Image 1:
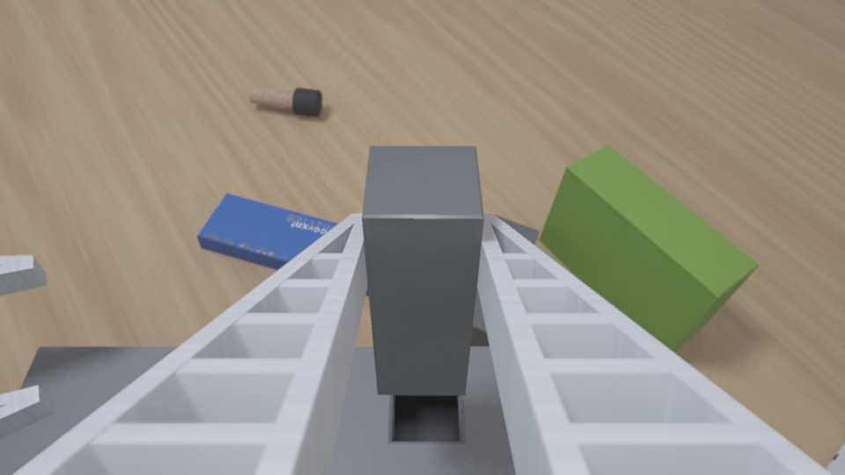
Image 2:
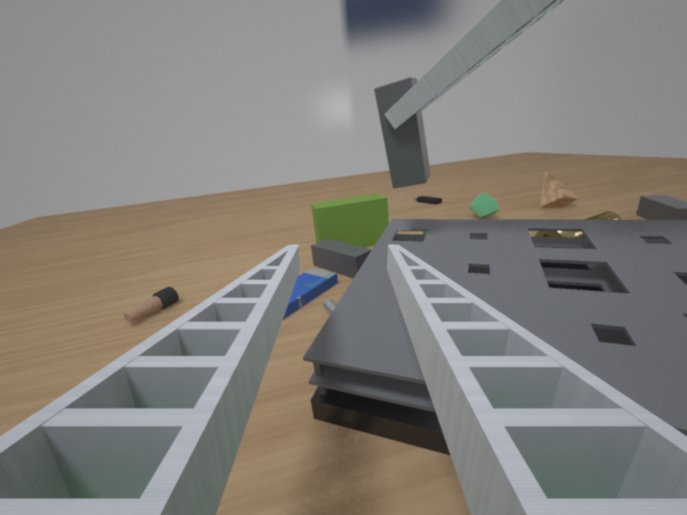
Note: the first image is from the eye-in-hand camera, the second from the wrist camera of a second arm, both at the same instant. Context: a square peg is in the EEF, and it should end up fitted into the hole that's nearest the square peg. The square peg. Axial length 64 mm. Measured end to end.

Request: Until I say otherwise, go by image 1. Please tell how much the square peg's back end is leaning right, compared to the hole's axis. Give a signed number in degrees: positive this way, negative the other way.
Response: 0
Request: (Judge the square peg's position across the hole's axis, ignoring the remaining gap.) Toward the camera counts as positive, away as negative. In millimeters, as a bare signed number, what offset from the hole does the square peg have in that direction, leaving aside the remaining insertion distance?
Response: 3.4
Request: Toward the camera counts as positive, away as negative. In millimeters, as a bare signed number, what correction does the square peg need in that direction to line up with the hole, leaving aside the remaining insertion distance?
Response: -3.4
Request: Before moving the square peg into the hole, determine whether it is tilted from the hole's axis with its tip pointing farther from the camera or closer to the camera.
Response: closer
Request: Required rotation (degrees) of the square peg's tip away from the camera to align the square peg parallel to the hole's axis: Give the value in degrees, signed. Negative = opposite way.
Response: 8
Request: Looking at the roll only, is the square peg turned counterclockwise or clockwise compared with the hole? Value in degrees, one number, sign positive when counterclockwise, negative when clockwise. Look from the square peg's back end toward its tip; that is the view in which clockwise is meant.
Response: 0
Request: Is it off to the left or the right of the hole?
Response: left
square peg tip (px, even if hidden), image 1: [421, 359]
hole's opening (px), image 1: [426, 405]
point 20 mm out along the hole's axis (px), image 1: [427, 380]
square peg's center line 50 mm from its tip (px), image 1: [422, 227]
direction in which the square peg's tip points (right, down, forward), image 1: [-0.01, 0.72, 0.70]
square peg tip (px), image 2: [412, 182]
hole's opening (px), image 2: [409, 234]
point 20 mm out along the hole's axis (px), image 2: [408, 209]
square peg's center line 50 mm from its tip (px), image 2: [399, 106]
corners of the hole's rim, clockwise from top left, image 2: [398, 228], [427, 229], [423, 241], [391, 240]
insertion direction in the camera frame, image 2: [0.13, 0.89, 0.43]
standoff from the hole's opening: 41.2 mm
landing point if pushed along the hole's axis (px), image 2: [413, 235]
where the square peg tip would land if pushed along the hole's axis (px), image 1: [421, 415]
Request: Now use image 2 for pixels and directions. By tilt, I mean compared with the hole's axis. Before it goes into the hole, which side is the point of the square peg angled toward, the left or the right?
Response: It's angled toward the right.
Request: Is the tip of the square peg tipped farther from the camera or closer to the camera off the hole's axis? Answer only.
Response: closer
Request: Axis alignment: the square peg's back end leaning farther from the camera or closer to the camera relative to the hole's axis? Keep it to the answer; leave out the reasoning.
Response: farther
